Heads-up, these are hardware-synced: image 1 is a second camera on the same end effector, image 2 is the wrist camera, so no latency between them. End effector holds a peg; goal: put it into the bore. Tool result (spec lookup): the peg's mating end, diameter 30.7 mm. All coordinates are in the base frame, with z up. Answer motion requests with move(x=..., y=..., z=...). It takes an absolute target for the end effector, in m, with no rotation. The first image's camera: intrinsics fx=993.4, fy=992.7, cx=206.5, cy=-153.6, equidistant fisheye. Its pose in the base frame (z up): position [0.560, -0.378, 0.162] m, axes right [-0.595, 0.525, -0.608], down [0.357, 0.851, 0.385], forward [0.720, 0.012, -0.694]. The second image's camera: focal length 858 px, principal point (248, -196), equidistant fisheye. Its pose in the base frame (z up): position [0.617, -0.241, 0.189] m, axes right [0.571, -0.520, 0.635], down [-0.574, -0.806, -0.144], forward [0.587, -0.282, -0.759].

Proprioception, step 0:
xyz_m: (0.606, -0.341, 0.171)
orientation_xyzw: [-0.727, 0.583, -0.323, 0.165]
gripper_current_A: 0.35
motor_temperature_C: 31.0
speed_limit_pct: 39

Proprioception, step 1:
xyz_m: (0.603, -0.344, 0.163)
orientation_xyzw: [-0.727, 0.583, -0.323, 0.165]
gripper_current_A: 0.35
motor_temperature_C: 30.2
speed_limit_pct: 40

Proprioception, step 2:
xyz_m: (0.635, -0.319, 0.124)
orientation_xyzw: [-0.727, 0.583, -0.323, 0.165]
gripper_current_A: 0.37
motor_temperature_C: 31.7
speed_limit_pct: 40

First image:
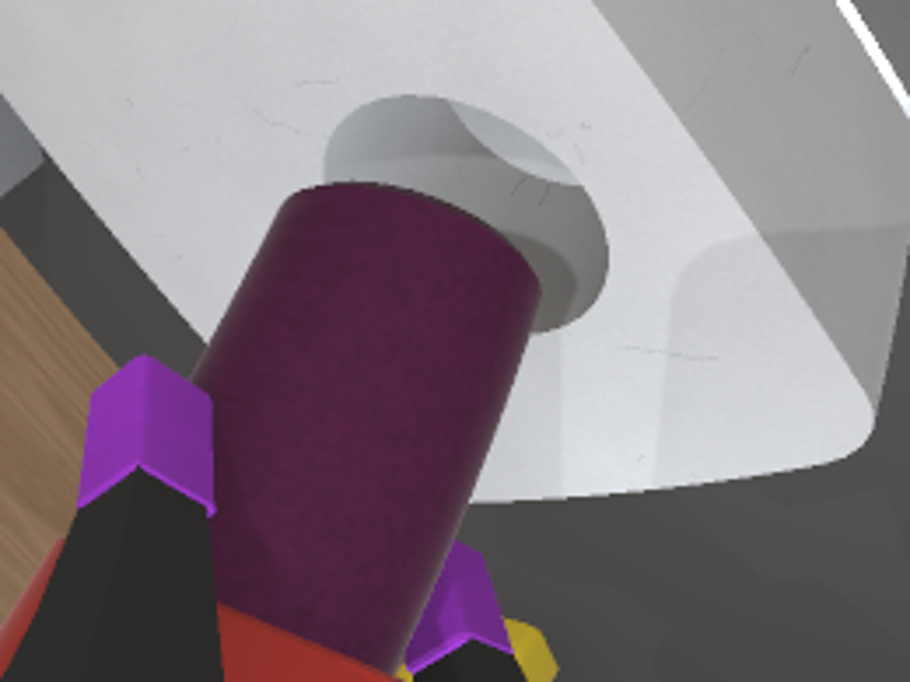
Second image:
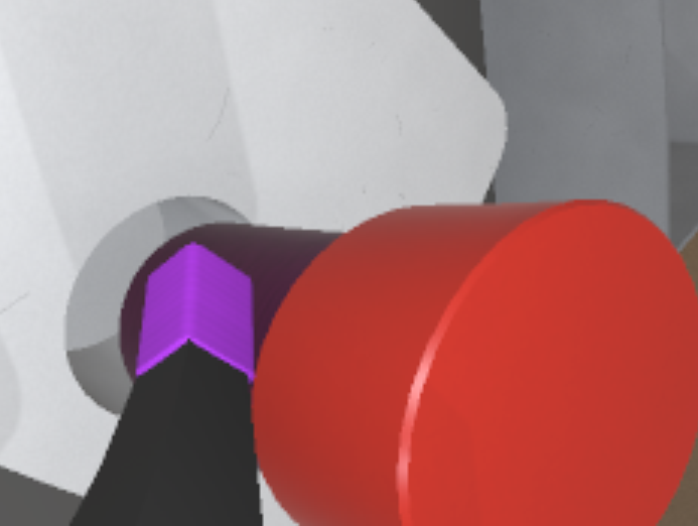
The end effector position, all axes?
(0.635, -0.319, 0.124)
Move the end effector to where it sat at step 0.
move(x=0.606, y=-0.341, z=0.171)
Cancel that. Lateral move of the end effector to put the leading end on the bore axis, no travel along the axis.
move(x=0.633, y=-0.317, z=0.124)
